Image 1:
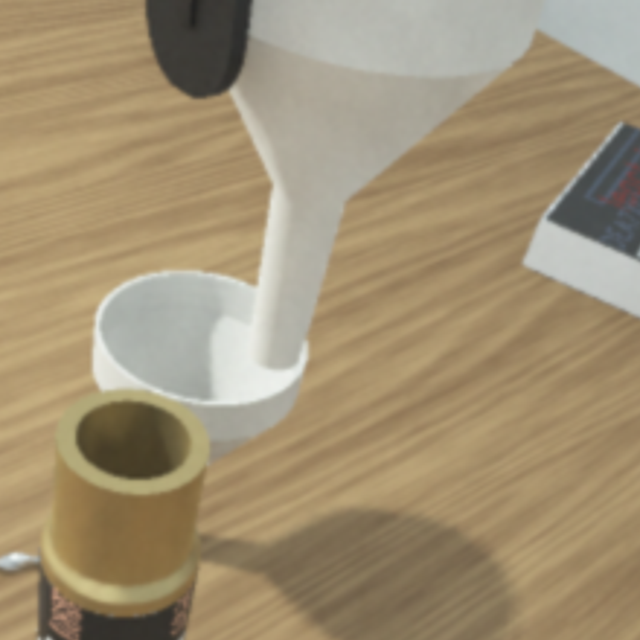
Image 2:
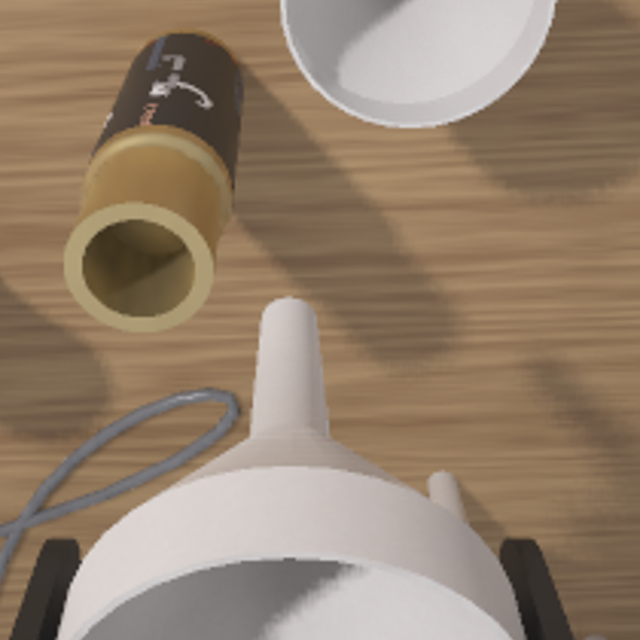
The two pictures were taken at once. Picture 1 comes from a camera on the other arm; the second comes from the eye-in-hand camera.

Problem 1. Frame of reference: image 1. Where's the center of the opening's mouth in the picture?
(133, 439)
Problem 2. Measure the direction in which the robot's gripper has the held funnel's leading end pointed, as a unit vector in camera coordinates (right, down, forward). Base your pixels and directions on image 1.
[-0.17, 0.67, 0.72]
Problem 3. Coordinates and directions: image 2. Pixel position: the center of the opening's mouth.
(138, 269)
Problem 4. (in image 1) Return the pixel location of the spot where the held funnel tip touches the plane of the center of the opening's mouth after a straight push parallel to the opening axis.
(262, 403)
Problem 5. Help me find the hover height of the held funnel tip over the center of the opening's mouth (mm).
10.7
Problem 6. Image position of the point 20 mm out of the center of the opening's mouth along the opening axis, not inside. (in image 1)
(145, 340)
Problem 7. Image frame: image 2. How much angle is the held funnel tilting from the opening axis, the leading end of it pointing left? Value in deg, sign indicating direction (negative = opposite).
-0.3
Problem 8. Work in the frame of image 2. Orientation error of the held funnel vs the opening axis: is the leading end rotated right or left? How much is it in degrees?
0.3° right
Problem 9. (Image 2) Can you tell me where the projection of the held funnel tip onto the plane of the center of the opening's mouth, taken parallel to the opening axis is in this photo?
(288, 284)
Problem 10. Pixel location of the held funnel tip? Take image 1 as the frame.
(273, 354)
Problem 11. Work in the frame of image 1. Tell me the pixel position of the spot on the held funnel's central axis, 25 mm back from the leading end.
(303, 220)
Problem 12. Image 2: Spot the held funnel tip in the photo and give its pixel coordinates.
(289, 321)
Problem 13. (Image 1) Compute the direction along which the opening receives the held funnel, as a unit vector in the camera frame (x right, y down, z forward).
[-0.17, 0.67, 0.72]
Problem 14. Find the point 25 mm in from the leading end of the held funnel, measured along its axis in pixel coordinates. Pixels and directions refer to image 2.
(289, 427)
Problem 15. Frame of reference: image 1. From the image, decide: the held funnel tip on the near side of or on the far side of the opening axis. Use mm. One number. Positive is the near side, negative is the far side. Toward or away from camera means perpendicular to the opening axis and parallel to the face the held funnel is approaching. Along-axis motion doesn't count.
-14.7
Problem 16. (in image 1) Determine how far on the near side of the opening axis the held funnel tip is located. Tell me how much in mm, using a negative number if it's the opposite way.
-14.7
